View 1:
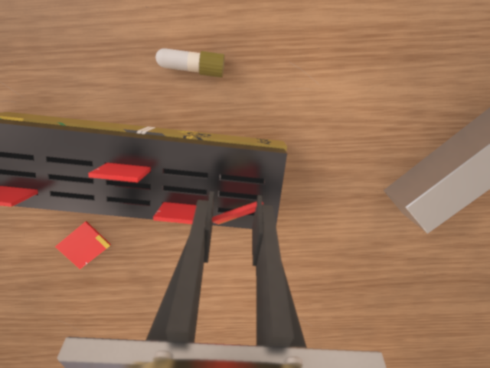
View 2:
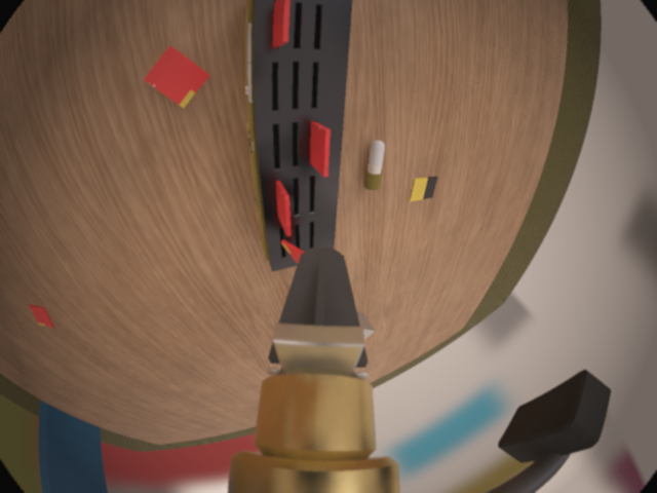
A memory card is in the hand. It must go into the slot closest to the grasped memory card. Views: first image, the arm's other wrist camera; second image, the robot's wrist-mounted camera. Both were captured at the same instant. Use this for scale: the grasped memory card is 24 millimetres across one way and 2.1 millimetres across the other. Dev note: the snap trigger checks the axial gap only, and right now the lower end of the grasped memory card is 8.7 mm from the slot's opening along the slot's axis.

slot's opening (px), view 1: (238, 212)
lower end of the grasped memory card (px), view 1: (238, 215)
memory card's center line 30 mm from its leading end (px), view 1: (237, 211)
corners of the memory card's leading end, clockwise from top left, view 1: (217, 220), (258, 206), (259, 209), (218, 224)
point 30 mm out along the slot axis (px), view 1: (237, 236)
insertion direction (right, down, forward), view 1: [0.00, -0.31, 0.95]
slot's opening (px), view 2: (283, 243)
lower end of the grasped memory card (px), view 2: (289, 251)
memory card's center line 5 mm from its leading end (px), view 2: (294, 254)
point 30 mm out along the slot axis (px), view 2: (296, 275)
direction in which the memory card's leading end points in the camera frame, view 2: [-0.77, -0.40, 0.49]
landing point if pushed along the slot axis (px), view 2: (285, 242)
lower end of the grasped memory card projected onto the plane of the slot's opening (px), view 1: (239, 209)
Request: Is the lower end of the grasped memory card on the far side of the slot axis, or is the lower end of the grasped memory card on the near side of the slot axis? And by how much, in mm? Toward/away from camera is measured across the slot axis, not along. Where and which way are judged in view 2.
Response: 0 mm
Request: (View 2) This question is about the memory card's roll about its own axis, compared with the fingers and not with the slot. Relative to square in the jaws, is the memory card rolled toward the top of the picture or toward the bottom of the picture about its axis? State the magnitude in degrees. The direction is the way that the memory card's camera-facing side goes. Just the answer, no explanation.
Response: down, 23 deg
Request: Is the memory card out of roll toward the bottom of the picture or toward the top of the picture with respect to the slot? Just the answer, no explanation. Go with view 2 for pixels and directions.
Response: down
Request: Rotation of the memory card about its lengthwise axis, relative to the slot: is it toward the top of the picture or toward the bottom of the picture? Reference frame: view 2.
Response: down
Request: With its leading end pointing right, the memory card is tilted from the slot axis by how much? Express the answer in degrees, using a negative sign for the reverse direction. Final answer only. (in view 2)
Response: -27
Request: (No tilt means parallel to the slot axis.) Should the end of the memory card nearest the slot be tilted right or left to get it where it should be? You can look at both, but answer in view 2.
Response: right
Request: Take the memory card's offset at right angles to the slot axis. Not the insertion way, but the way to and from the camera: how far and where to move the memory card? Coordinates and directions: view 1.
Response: 2 mm farther from the camera
